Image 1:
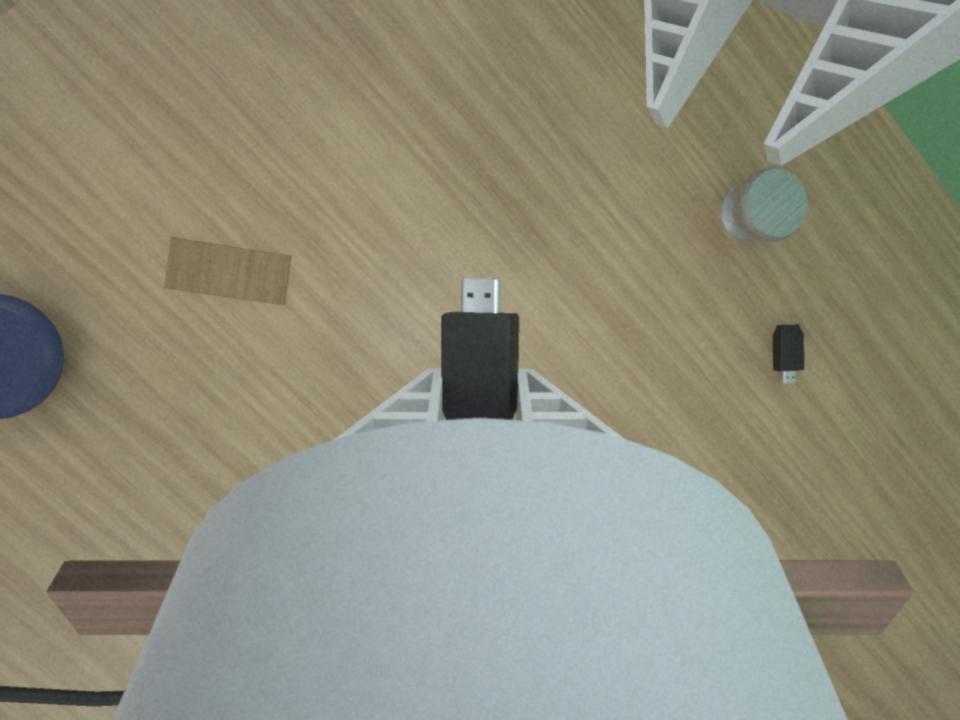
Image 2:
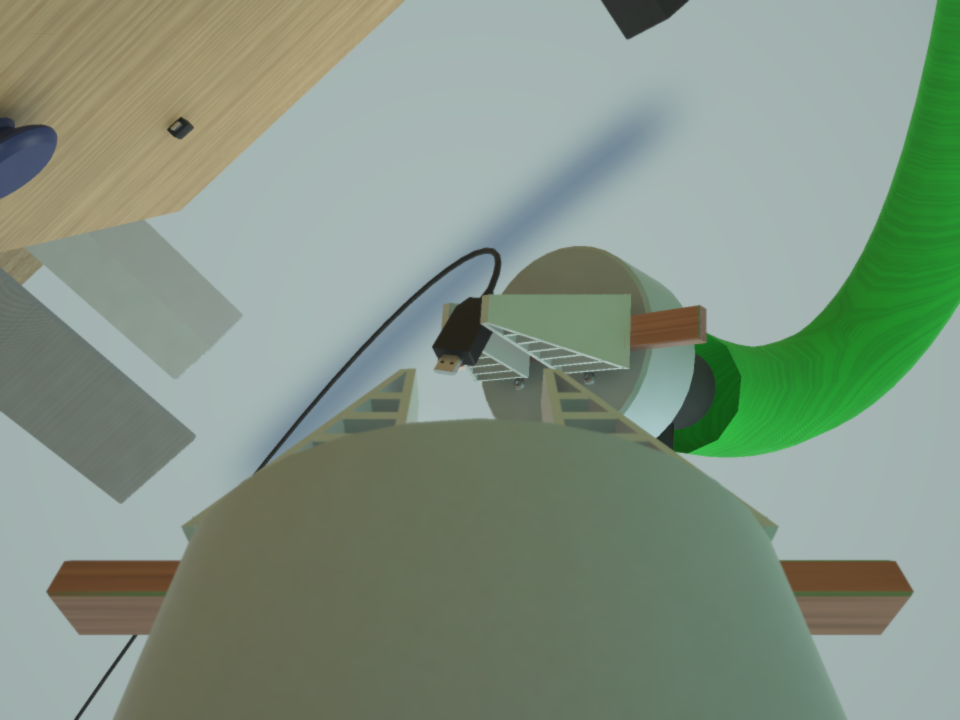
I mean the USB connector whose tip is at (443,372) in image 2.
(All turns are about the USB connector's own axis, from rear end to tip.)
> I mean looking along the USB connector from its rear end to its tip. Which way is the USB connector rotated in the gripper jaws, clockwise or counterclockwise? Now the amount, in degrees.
18° counterclockwise
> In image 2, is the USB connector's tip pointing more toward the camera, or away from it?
toward
